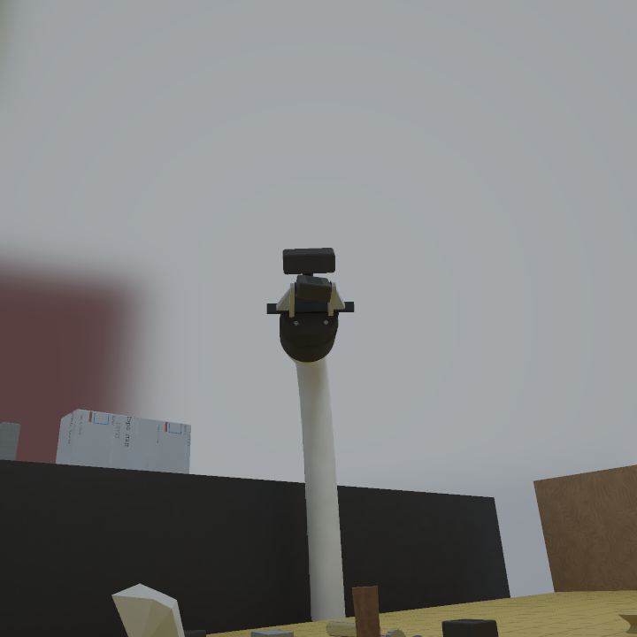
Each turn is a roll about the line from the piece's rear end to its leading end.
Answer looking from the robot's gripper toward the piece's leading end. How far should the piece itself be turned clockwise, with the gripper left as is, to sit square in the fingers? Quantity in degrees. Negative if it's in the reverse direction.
+9
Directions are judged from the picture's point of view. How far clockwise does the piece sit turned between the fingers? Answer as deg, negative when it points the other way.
+9
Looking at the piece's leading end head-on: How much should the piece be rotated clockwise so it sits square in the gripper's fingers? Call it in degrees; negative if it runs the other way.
-9
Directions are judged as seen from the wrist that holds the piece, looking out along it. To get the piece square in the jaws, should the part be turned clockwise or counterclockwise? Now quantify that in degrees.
clockwise, 9°
